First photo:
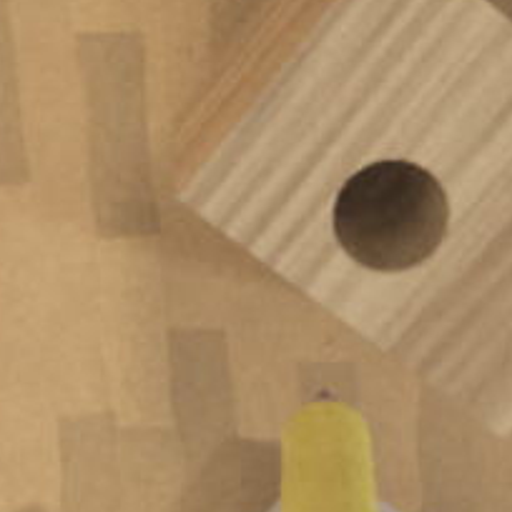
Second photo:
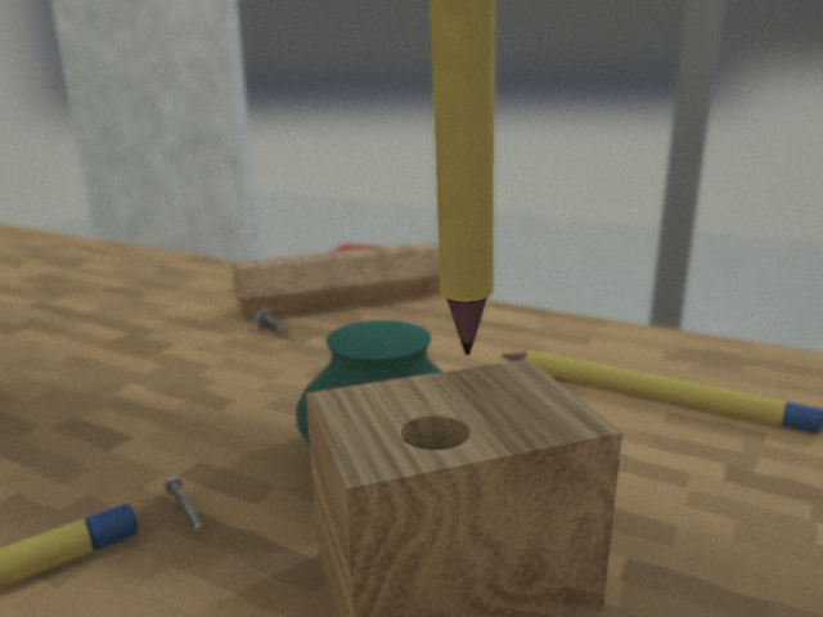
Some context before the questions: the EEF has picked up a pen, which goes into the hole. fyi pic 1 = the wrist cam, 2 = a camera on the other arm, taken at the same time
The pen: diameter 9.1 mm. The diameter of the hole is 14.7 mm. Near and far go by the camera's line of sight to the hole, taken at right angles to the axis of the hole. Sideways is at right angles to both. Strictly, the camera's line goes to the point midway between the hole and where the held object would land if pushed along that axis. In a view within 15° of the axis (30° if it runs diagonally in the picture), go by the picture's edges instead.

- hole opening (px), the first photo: (391,217)
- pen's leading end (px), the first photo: (323,393)
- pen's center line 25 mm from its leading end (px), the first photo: (328,496)
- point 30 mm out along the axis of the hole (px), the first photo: (433,293)
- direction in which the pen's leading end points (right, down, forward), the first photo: [0.05, -0.33, 0.94]
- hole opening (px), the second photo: (434,431)
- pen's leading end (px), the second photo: (467,354)
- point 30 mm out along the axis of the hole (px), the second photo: (434,298)
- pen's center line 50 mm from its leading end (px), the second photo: (463,52)
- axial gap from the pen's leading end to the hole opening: 25 mm
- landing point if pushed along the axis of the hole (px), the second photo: (465,474)
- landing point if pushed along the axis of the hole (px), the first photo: (302,319)
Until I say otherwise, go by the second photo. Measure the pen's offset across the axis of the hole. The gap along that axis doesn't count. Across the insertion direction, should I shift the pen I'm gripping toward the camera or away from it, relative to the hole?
I should shift it away from the camera.
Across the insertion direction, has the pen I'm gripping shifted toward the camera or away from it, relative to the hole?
It has shifted toward the camera.
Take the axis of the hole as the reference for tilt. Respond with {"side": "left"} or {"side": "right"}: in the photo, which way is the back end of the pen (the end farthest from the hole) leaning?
{"side": "left"}
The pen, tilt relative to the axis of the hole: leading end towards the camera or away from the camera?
away
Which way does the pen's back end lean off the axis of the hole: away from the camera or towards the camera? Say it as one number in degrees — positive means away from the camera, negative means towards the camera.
-5.1
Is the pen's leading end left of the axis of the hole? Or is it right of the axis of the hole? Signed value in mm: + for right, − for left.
6
